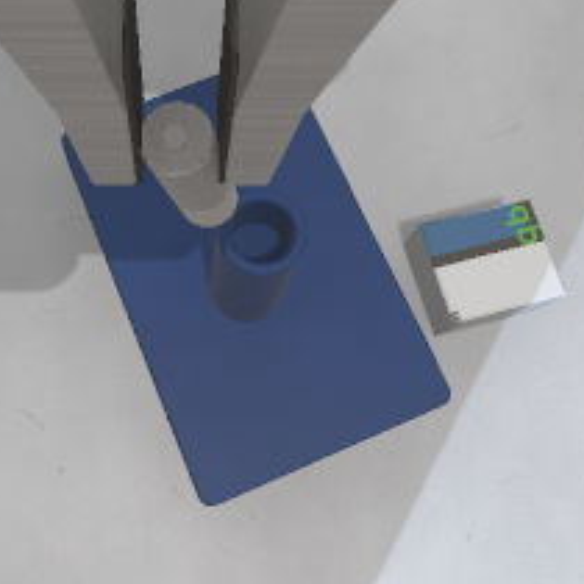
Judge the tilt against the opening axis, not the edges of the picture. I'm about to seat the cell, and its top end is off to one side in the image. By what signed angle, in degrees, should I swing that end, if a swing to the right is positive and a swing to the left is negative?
5.9°

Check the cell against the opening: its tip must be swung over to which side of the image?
Left

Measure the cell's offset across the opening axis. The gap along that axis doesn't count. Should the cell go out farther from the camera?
No

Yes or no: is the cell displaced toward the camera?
No

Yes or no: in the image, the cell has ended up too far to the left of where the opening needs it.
Yes

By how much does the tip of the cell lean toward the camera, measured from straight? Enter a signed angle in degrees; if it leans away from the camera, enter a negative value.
-8.0°

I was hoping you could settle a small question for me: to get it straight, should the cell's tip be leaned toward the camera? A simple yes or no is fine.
Yes

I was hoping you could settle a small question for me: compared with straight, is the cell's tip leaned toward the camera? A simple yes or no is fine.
No
